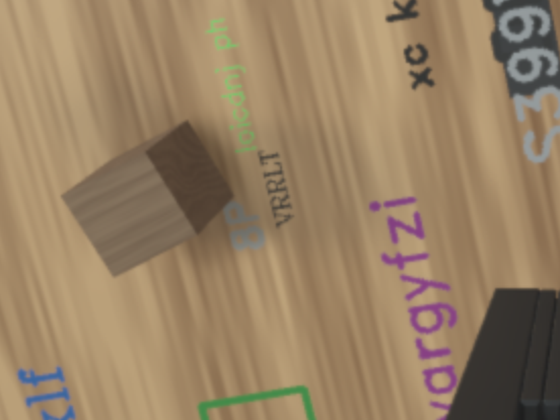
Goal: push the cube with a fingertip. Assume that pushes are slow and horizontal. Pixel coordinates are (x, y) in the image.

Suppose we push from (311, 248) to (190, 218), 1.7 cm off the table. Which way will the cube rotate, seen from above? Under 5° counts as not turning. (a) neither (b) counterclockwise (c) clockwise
a
